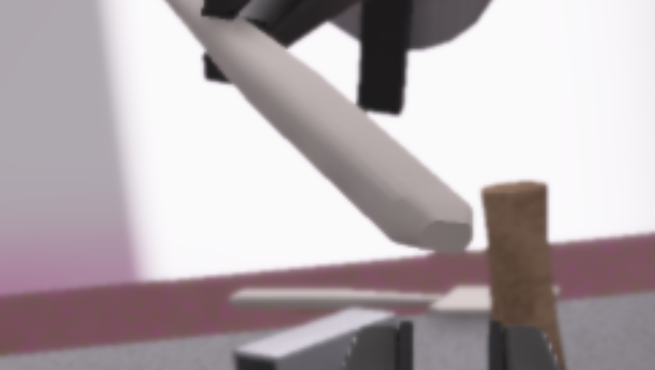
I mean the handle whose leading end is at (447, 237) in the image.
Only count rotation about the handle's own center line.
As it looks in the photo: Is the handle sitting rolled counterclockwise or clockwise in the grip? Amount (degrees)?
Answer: clockwise, 16°
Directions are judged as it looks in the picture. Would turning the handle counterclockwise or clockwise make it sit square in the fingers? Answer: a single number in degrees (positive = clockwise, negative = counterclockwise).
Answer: -16
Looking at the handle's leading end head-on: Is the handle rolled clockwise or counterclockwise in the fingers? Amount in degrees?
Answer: clockwise, 16°
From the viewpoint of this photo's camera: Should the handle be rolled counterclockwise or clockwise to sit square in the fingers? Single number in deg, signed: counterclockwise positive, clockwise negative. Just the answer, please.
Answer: 16
